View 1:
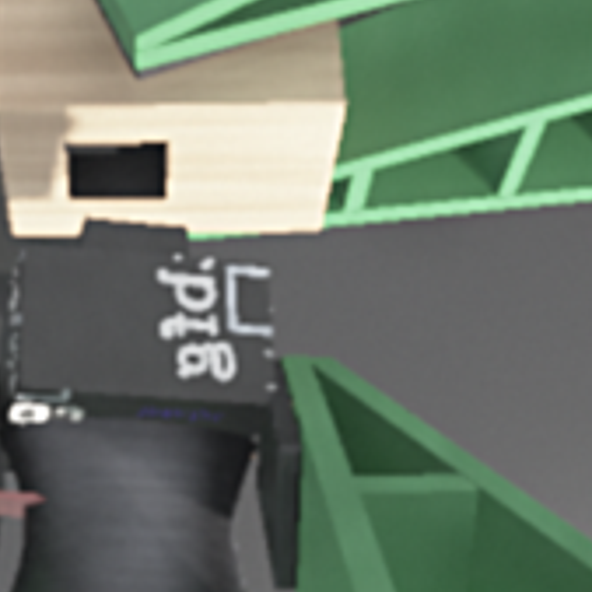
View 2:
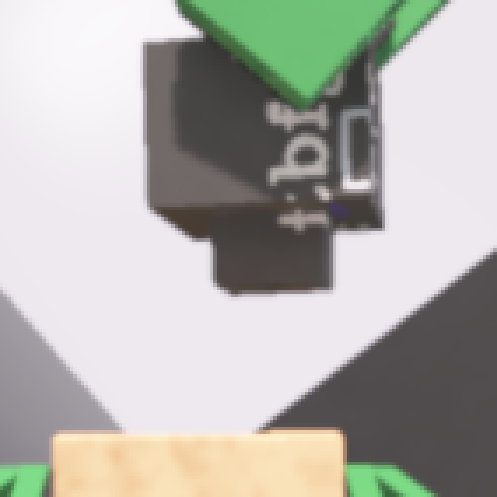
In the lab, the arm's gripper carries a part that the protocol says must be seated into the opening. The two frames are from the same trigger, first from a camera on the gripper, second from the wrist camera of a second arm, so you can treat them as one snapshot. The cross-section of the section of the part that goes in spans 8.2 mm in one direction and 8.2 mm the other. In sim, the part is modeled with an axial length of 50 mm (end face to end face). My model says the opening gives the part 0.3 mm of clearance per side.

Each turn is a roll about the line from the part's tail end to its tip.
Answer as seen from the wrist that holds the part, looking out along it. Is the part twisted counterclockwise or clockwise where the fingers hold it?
Clockwise
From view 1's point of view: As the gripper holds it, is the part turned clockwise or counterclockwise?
Clockwise
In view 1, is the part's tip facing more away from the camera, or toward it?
Away
